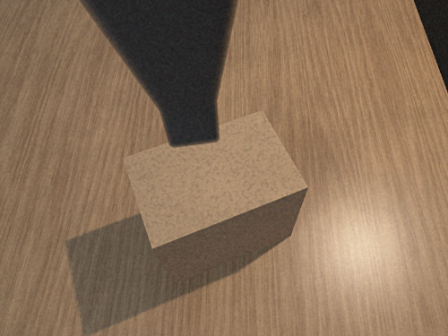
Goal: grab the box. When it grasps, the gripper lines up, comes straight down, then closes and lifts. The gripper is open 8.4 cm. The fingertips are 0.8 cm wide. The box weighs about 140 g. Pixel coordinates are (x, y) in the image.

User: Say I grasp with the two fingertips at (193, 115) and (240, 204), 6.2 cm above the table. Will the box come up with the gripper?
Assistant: No.
